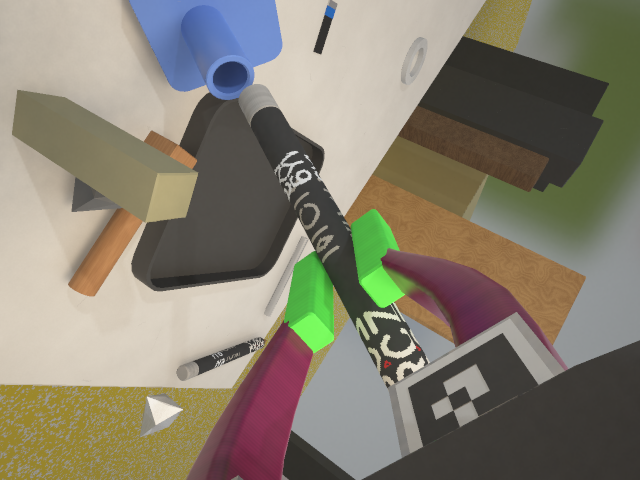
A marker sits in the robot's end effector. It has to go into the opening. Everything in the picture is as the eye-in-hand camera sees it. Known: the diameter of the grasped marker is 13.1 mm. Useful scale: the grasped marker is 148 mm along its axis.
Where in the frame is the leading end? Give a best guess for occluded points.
(253, 96)
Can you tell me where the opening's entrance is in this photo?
(231, 79)
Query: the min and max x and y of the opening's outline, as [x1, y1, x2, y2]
[213, 62, 247, 94]
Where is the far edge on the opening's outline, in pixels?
(238, 91)
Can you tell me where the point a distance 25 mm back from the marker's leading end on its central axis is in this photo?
(276, 138)
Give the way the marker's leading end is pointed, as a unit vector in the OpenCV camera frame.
[-0.42, -0.78, 0.47]
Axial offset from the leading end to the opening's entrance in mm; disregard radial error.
7.4 mm
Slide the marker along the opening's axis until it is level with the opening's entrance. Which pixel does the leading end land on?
(247, 85)
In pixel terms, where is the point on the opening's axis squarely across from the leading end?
(237, 90)
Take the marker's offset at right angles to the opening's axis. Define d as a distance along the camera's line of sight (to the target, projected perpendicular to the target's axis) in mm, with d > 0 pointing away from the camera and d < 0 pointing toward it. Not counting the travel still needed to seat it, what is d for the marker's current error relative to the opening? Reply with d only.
6.4
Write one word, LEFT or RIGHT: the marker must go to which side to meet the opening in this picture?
LEFT
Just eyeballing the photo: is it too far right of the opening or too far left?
It's too far right.
